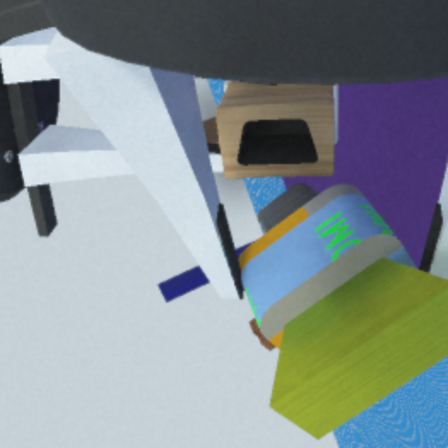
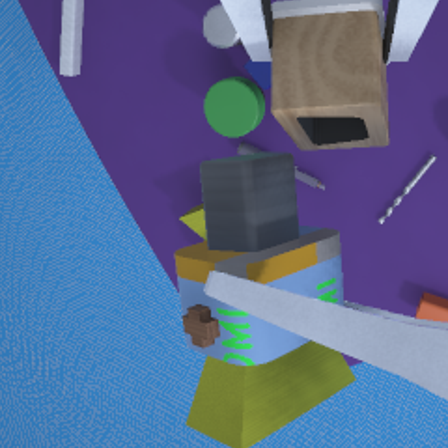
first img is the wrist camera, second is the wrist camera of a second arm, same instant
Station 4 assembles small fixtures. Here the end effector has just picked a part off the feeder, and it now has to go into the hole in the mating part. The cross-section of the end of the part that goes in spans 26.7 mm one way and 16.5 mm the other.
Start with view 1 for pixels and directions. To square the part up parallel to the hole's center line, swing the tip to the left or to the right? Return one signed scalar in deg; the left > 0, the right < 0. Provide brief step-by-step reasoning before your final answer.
Tip at (290, 211)
50 mm back along its center line: (342, 300)
If it were straight, that would be at (280, 308)
The difference has a component of 60.0 px to the right
At about 3.59 px/mm, that's 60.0 / 3.59 = 16.7 mm
Its tail end leans asin(16.7 / 50) = 20° that way, so its tip points to the left
So: -20

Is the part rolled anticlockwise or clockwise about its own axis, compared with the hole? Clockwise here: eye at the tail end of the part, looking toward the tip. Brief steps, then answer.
Across its tip, its midline runs from (261, 232) to (319, 189)
Matched to the hole, that would run from (255, 218) to (324, 204)
So it's rolled about 30° anticlockwise
So: anticlockwise

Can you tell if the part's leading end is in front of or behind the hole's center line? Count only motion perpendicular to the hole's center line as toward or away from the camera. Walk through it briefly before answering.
View 1: tip at (290, 211), hole at (276, 142)
View 2: tip at (251, 156), hole at (335, 130)
Let g be the gap along the axis, d the offset away from view 1's camera, and s the offset to the right in view 1
s ≈ 7.6 mm
In view 1 it looks 23.0 mm out along the axis: 0.44 g + 0.9 d - 0.04 s = 23.0
In view 2 it looks 6.8 mm out along the axis: 0.96 g - 0.01 d + 0.3 s = 6.8
Solving: g = 5.0 mm, d = 23.5 mm
So: behind

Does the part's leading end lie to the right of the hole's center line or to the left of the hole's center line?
right

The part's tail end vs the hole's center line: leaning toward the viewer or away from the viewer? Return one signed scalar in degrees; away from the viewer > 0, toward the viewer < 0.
-4

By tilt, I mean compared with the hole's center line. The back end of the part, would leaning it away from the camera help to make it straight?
Yes
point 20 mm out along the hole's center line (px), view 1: (271, 170)
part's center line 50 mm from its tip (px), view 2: (266, 324)
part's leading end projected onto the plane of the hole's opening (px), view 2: (251, 139)
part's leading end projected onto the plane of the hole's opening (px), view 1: (290, 203)

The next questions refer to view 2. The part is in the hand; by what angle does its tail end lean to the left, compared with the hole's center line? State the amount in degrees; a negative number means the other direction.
-4
